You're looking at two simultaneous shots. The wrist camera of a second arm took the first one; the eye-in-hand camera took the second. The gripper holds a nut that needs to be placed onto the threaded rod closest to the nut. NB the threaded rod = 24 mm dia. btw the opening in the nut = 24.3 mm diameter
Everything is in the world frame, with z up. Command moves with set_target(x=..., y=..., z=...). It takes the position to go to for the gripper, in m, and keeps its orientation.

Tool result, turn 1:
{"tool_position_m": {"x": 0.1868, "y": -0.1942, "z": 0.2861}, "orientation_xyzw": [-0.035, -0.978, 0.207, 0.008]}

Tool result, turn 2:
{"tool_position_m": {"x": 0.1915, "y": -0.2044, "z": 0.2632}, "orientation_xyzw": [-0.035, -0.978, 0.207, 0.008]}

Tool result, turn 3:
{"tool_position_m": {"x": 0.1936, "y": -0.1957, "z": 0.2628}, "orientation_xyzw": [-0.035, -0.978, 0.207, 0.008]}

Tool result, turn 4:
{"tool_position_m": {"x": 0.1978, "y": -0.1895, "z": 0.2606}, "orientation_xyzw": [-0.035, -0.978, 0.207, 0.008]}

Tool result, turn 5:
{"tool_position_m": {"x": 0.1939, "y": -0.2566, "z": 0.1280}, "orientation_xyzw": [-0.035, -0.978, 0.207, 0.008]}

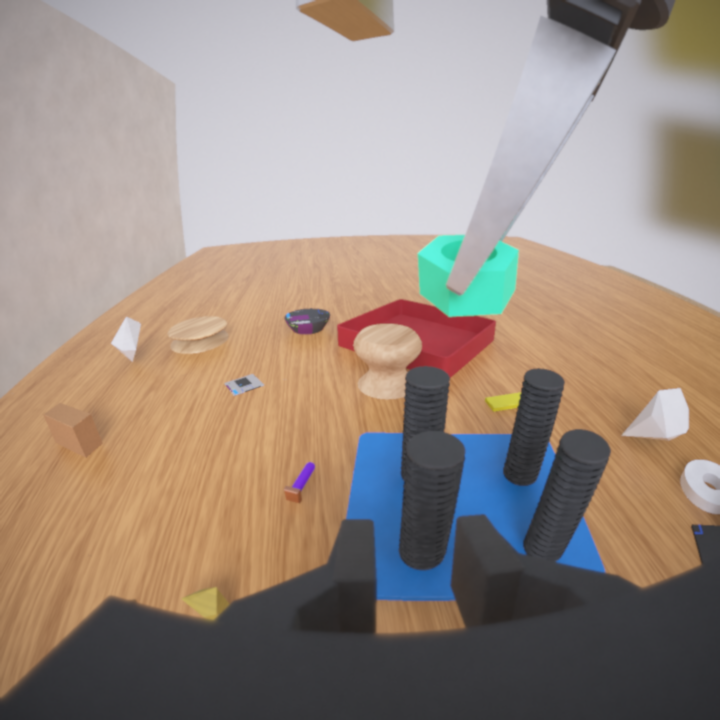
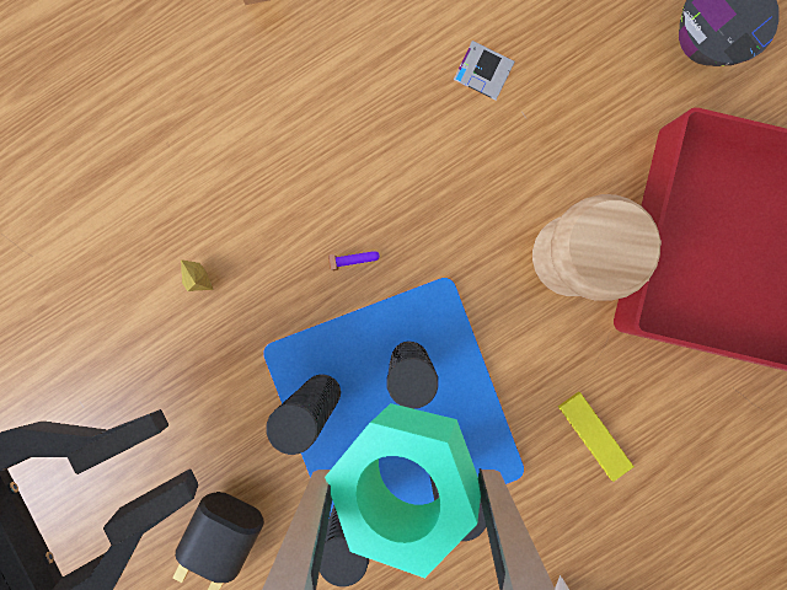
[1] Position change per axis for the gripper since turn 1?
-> {"x": 0.0071, "y": -0.0624, "z": -0.1581}
